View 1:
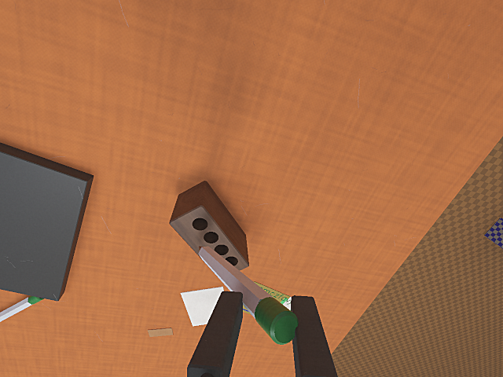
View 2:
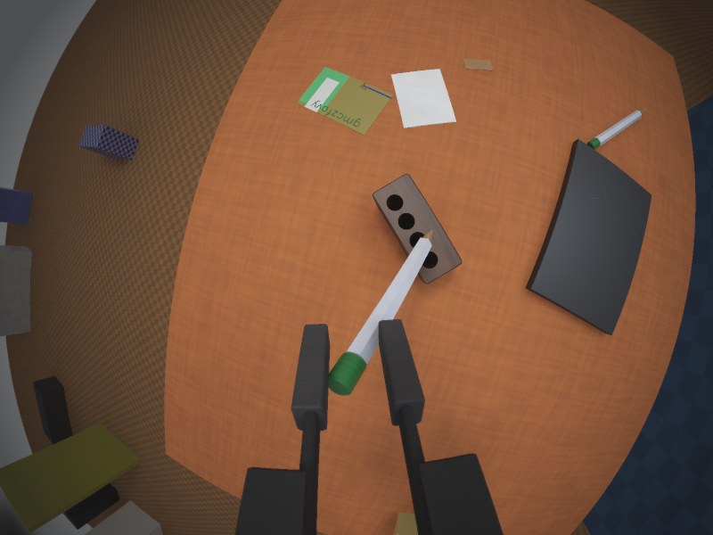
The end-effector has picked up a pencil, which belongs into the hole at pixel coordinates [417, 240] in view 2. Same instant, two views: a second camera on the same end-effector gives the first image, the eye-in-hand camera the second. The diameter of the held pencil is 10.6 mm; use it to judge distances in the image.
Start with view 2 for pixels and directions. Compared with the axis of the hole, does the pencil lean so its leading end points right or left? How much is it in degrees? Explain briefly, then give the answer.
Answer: Leading end at x=431, y=230
50 mm back along its center line: x=413, y=263
If it were straight, that would be at x=440, y=220
The difference has a component of 26.2 px left
At about 1.75 px/mm, that's 26.2 / 1.75 = 15.0 mm
Its back end leans asin(15.0 / 50) = 17° that way, so its leading end points right
So: Right, 17°
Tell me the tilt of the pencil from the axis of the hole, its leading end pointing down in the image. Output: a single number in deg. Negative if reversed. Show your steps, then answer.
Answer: Leading end at x=431, y=230
50 mm back along its center line: x=413, y=263
If it were straight, that would be at x=440, y=220
The difference has a component of 42.0 px down in the image
At about 1.76 px/mm, that's 42.0 / 1.76 = 23.9 mm
Its back end leans asin(23.9 / 50) = 29° that way, so its leading end points up in the image
So: -29
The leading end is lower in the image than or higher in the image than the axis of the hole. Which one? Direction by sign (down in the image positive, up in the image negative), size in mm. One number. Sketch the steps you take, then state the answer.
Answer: Leading end at x=431, y=230, hole at x=417, y=240
Gap along the axis ≈ 3.6 mm
Pushed straight in, it lands at x=431, y=231
Its miss has a component of 9.0 px up in the image
Scale that way ≈ 1.35 px/mm
Offset = 9.0 / 1.35 = 6.7 mm
So: -6.7
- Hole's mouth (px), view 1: x=211, y=237
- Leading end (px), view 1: x=199, y=246
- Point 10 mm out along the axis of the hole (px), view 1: x=210, y=245
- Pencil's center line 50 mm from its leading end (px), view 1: x=214, y=260
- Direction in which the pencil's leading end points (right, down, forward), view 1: [-0.39, 0.03, 0.92]
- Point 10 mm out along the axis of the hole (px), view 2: x=418, y=239
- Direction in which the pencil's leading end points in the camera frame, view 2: [0.43, -0.48, 0.76]
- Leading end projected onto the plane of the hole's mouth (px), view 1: x=199, y=244
